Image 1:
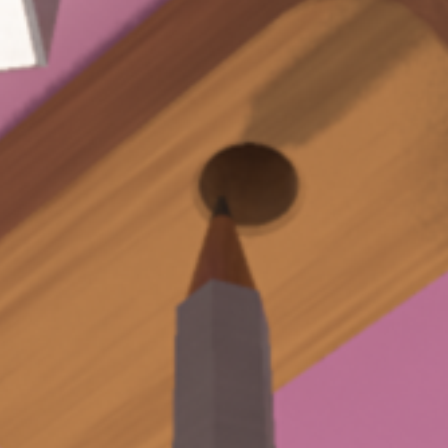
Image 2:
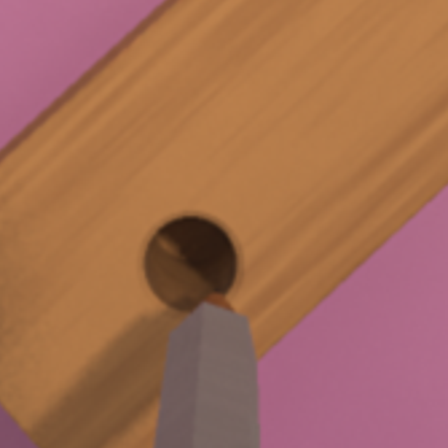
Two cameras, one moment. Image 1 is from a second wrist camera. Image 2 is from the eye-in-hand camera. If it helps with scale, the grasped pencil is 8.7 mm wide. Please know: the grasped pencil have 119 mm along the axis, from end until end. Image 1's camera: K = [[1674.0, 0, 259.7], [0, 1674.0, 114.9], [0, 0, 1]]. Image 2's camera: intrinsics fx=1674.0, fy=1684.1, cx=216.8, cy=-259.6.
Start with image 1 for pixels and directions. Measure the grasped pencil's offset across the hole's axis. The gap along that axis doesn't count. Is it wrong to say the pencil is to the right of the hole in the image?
Yes
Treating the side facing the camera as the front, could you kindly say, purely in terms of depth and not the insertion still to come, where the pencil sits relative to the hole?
In front of it
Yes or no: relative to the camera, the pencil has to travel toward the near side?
No
